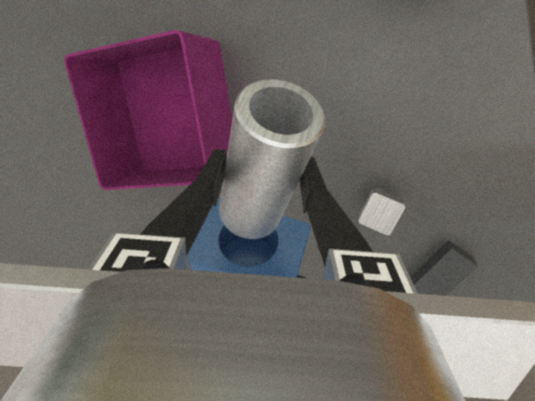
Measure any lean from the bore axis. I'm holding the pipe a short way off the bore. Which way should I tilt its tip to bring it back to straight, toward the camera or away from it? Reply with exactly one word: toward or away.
toward

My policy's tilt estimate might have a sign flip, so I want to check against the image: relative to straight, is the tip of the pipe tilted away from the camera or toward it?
The tip is tilted away from the camera.

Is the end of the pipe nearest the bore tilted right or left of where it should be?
left

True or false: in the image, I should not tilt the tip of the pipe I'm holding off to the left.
True

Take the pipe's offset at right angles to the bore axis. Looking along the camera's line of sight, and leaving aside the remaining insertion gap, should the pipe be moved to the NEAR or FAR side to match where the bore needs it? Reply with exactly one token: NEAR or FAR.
NEAR
